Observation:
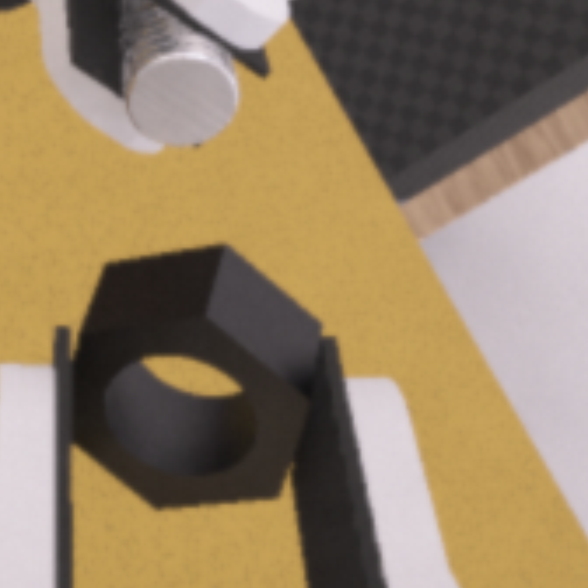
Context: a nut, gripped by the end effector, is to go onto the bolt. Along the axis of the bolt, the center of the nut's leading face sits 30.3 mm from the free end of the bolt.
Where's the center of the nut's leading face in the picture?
[201, 339]

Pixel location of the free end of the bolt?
[182, 102]

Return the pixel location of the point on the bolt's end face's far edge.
[188, 147]

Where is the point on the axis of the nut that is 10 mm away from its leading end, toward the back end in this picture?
[180, 416]

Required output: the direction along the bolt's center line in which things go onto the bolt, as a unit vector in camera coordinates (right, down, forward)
[0.01, -0.52, 0.85]

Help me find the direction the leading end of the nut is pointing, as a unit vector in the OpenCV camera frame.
[0.26, -0.48, 0.84]

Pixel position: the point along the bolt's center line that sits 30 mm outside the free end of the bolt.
[208, 291]

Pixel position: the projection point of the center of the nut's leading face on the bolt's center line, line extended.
[208, 293]

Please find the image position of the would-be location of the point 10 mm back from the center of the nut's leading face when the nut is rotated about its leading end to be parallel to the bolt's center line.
[211, 421]

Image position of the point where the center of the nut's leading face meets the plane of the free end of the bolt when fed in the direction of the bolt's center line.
[176, 143]

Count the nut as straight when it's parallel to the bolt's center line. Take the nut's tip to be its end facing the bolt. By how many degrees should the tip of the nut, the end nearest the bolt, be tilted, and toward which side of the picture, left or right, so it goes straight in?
14° to the left

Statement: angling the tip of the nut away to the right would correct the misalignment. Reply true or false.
false

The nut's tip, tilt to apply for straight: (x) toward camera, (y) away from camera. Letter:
x

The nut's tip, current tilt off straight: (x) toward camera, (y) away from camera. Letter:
y

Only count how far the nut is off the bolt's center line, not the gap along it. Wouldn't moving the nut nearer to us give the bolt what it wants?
Yes

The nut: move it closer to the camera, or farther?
Closer
